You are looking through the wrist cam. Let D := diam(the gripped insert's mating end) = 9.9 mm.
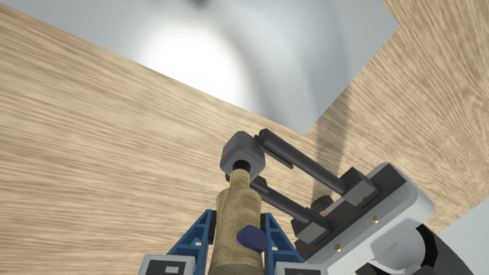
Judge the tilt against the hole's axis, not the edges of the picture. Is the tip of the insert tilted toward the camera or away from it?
toward
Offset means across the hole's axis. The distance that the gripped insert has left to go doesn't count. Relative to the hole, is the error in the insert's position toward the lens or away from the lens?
Toward the lens
